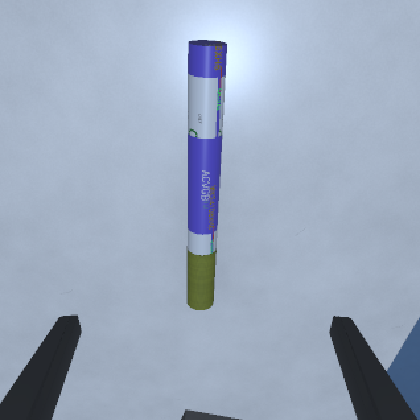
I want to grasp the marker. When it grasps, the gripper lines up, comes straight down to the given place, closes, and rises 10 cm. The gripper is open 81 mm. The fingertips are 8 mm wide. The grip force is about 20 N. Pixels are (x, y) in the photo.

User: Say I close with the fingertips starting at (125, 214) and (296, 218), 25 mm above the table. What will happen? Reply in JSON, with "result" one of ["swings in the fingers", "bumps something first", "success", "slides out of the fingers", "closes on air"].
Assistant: {"result": "closes on air"}
